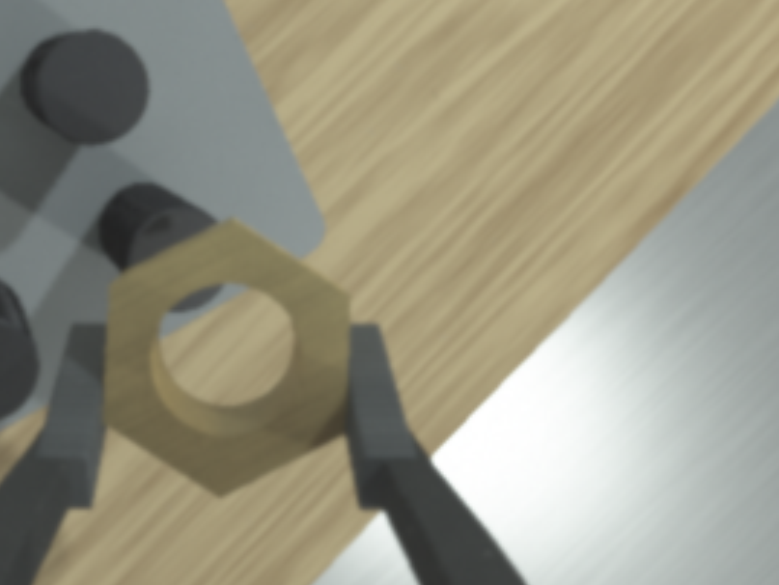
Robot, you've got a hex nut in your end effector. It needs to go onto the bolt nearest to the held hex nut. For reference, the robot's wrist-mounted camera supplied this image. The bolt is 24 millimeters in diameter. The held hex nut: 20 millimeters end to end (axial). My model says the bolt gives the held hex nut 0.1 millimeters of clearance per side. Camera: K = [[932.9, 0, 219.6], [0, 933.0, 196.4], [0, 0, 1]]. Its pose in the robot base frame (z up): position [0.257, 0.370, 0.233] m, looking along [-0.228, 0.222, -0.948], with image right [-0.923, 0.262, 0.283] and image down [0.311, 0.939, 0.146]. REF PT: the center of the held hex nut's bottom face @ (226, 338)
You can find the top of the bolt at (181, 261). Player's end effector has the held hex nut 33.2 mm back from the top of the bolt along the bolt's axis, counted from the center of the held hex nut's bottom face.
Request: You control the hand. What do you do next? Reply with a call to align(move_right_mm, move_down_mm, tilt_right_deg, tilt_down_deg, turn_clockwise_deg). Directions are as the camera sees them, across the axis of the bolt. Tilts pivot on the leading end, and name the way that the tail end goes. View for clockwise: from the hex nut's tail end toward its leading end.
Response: align(0.1, -7.2, 17, 8, 0)
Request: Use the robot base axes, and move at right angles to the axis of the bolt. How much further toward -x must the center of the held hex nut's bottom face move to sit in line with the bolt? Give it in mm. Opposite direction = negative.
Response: +2.0
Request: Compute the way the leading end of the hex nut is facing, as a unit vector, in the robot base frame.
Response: [-0.24, 0.21, -0.95]
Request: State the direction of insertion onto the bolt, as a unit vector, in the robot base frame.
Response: [0.00, 0.00, -1.00]
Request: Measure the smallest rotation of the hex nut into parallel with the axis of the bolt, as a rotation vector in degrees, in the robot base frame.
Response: [-12, -14, 0]
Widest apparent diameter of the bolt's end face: 102 px
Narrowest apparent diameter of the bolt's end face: 96 px
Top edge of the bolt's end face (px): (181, 210)
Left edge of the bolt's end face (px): (131, 264)
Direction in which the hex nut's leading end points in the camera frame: [0.01, -0.01, 1.00]
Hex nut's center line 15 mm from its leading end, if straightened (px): (252, 364)
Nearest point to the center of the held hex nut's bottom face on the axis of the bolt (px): (227, 300)
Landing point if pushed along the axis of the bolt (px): (181, 293)
